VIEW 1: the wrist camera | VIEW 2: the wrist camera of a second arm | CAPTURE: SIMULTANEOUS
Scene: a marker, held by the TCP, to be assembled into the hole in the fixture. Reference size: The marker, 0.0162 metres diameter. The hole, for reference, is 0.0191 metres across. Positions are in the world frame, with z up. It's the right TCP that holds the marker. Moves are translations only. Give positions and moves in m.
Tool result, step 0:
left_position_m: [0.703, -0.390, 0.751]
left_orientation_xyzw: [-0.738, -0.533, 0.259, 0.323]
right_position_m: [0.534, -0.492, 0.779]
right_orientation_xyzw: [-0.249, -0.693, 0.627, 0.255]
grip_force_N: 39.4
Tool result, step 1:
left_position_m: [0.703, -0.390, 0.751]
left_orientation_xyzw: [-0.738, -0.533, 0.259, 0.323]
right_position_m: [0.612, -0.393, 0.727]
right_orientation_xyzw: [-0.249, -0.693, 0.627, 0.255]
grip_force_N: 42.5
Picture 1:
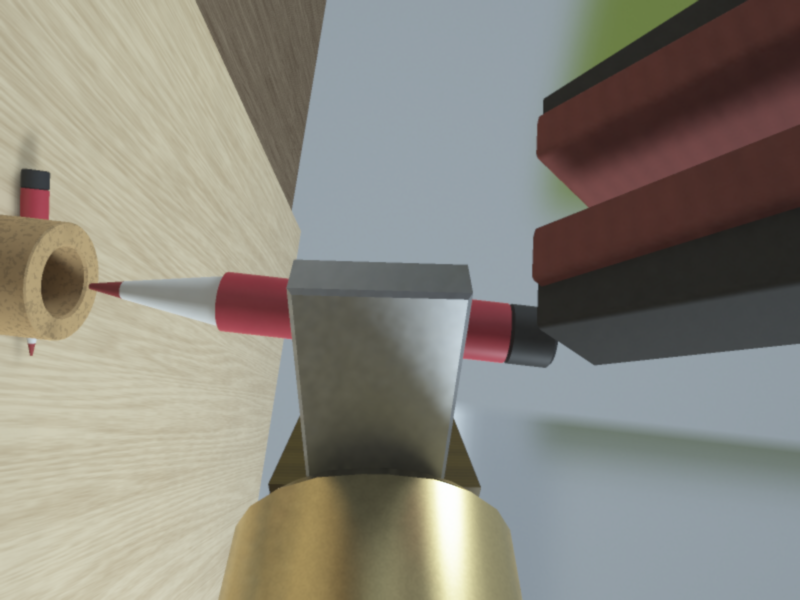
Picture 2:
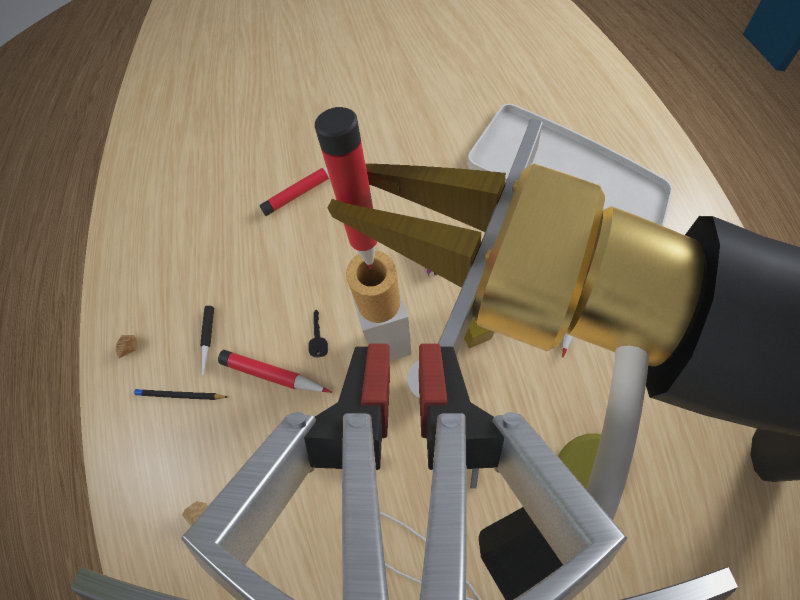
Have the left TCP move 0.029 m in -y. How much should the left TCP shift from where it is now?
[0.000, -0.029, 0.000]
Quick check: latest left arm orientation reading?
[-0.738, -0.533, 0.259, 0.323]
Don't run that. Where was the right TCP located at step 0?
[0.534, -0.492, 0.779]
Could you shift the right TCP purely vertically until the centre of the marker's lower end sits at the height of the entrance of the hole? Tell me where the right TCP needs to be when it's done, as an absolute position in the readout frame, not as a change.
[0.612, -0.393, 0.720]
